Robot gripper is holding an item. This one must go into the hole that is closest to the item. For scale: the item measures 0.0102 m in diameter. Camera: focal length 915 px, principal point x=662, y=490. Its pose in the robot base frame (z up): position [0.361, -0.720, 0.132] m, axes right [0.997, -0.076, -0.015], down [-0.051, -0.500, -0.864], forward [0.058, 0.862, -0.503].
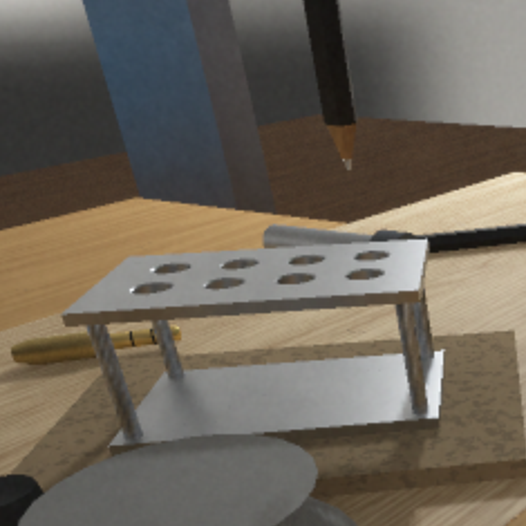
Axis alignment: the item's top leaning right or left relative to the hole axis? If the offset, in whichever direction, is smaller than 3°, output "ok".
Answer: ok
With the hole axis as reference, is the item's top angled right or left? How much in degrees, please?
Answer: Right, 1.0°
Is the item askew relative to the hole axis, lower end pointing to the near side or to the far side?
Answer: Far side
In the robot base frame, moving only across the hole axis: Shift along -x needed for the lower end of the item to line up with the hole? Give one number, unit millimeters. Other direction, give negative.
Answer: -1
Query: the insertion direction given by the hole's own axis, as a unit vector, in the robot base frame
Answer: [0.00, 0.00, -1.00]
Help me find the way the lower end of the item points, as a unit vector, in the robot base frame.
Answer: [-0.05, 0.11, -0.99]
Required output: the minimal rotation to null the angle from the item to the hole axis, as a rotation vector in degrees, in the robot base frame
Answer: [-6, -3, 0]
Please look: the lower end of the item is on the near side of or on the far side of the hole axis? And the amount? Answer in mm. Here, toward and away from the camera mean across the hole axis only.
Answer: Can't tell exactly from this view: probably between 11 mm to the near side and 1 mm to the far side. A closer look or another angle would help.
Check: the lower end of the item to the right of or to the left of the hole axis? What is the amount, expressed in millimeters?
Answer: Left, 2 mm
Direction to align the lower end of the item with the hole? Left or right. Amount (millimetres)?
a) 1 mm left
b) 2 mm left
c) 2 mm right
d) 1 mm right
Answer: c
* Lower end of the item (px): x=348, y=169
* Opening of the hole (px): x=371, y=255
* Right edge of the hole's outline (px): x=389, y=254
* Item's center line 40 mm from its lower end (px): x=325, y=24
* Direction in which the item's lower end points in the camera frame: [-0.04, 0.80, 0.59]
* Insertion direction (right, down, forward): [0.02, 0.86, 0.50]
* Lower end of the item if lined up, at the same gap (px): x=355, y=166
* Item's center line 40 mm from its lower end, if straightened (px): x=322, y=22
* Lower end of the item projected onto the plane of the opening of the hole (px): x=365, y=260
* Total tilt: 6.9°
